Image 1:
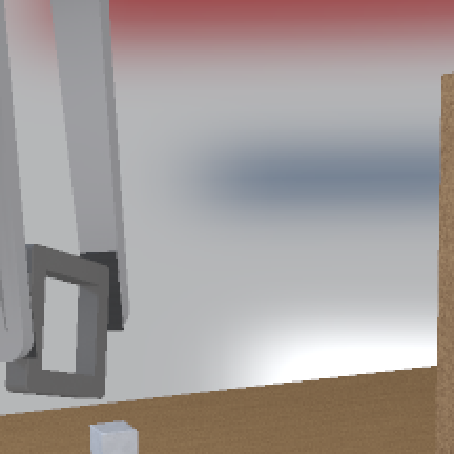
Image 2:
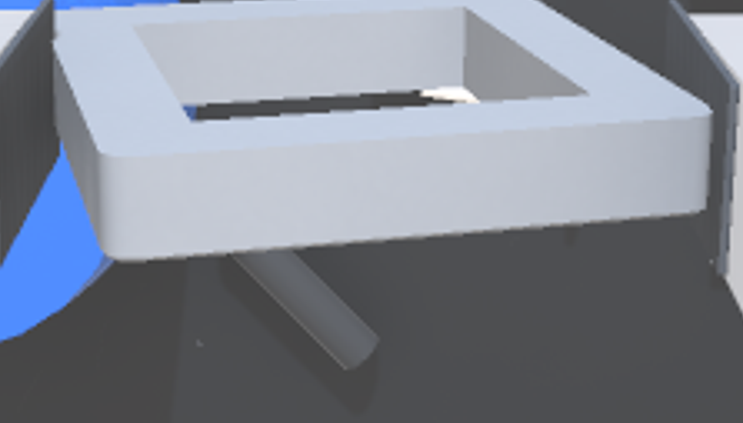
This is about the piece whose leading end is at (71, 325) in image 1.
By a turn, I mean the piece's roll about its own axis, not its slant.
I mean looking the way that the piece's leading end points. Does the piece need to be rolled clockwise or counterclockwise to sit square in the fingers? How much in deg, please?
clockwise, 15°

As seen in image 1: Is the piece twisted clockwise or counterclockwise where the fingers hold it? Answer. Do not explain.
clockwise

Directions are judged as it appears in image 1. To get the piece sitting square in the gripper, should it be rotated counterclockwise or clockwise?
counterclockwise

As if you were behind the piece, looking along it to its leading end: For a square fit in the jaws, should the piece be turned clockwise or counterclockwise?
clockwise
